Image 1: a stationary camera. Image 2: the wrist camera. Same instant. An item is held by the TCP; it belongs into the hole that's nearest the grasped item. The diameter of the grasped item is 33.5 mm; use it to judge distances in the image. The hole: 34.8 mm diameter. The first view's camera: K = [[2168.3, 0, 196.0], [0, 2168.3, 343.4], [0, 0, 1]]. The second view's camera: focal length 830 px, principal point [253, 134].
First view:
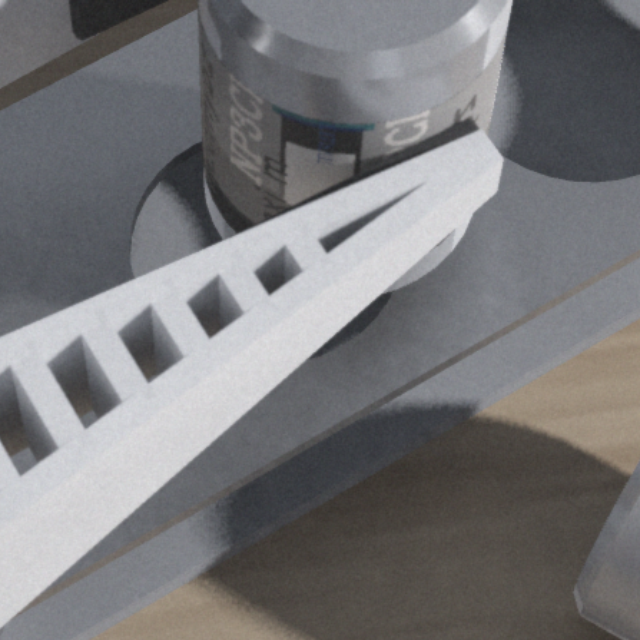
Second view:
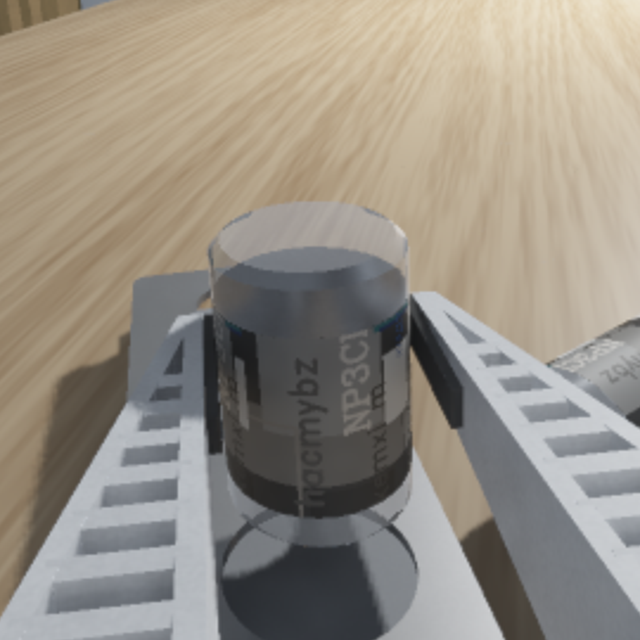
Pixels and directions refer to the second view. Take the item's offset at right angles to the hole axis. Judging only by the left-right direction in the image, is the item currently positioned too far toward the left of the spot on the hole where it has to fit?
No
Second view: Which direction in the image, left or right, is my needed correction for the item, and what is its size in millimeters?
Left, 1 mm
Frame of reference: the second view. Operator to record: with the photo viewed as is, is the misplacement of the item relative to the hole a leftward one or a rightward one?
Rightward
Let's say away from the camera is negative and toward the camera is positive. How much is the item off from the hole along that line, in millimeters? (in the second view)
-9 mm
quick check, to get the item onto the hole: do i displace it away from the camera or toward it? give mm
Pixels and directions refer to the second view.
toward the camera, 9 mm
